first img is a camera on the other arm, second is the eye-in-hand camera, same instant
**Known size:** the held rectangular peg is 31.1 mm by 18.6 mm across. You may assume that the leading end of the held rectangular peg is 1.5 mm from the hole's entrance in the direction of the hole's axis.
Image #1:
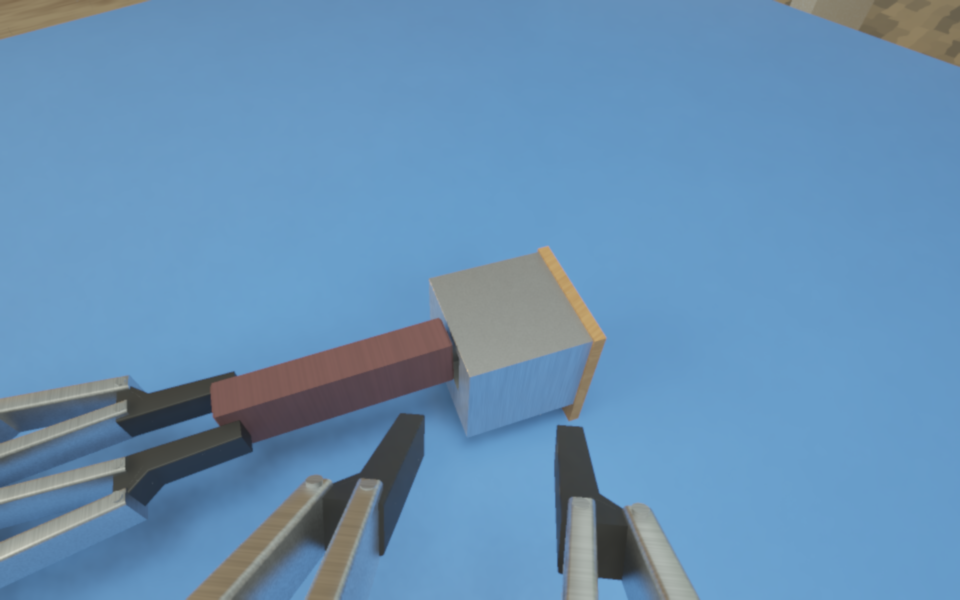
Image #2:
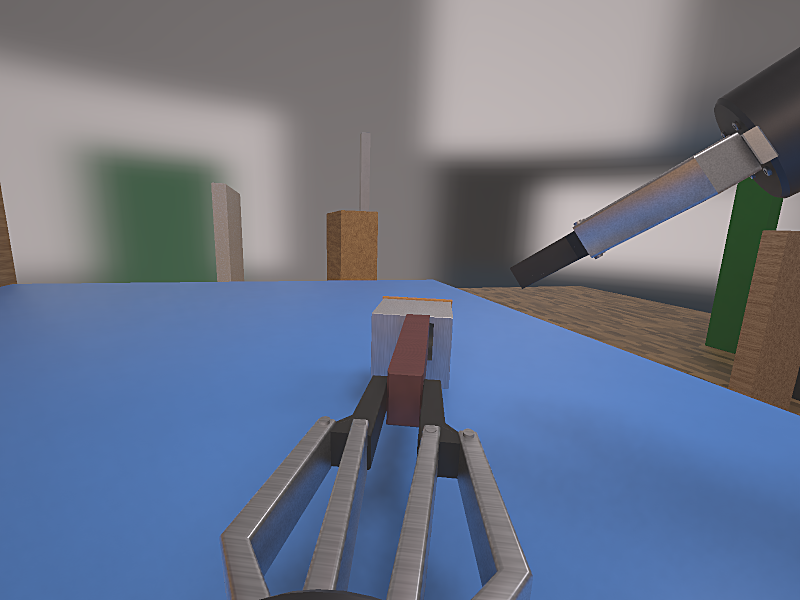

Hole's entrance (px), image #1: (452, 361)
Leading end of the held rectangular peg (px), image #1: (448, 348)
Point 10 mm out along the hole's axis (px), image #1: (434, 366)
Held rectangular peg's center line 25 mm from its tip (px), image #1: (401, 363)
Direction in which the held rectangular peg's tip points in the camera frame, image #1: [0.94, -0.27, 0.22]
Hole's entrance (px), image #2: (421, 341)
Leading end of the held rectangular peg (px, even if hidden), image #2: (417, 332)
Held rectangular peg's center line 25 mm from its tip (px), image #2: (415, 343)
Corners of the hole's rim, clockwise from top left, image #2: (410, 321), (433, 323), (431, 360), (408, 359)
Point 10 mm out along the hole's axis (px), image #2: (420, 345)
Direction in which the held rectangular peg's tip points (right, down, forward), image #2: [0.11, -0.23, 0.97]
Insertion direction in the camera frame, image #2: [0.11, -0.19, 0.98]
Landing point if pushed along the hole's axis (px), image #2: (417, 332)
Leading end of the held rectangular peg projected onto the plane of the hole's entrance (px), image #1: (451, 347)
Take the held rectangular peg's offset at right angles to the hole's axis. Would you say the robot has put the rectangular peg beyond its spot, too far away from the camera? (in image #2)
No
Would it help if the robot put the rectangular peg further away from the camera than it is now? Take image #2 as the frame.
Yes
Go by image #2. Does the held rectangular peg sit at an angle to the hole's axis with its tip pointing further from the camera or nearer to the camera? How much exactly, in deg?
2° nearer
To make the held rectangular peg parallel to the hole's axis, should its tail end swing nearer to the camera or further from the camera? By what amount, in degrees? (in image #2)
2° nearer
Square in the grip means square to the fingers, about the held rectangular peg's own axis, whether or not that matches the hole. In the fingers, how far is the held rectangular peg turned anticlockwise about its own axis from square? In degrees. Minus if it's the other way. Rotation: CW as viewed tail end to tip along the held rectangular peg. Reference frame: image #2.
0
